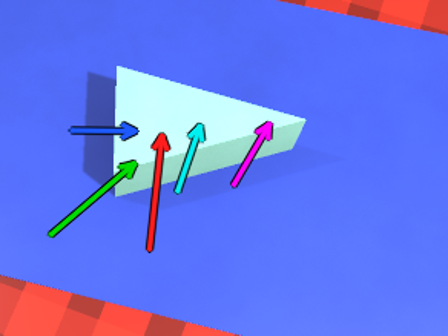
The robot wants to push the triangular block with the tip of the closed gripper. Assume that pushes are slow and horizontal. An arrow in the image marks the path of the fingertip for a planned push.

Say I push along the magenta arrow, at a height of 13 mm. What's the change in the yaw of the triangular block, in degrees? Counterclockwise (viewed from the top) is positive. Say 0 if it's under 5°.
23
